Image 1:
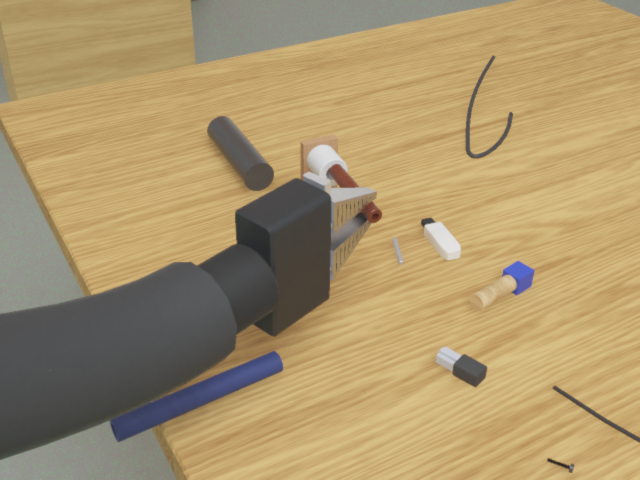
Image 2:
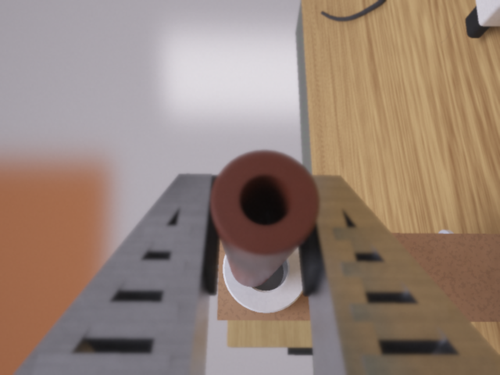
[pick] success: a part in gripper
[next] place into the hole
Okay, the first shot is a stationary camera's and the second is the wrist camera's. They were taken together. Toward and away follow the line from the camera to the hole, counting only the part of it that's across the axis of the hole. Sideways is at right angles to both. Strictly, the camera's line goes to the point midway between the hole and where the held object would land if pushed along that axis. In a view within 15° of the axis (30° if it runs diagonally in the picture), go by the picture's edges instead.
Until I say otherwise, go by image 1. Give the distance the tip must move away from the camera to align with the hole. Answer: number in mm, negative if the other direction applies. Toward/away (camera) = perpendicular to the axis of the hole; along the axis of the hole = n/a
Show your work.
Tip at (335, 170), hole at (333, 173)
Gap along the axis ≈ 2.5 mm
Pushed straight in, it lands at (334, 168)
Its miss has a component of 3.2 px toward the camera
Scale that way ≈ 1.07 px/mm
Offset = 3.2 / 1.07 = 3.0 mm
Answer: 3.0

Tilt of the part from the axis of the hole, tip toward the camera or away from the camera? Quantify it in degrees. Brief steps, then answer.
Tip at (335, 170)
50 mm back along its center line: (365, 204)
If it were straight, that would be at (365, 204)
The difference has a component of 0.0 px away from the camera
At about 1.09 px/mm, that's 0.0 / 1.09 = 0.0 mm
Its tail end leans asin(0.0 / 50) = 0° that way
Answer: 0°
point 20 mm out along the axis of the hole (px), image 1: (344, 186)
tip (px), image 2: (251, 265)
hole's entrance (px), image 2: (265, 267)
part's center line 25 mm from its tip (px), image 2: (254, 253)
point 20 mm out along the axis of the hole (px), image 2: (271, 259)
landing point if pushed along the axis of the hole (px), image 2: (251, 266)
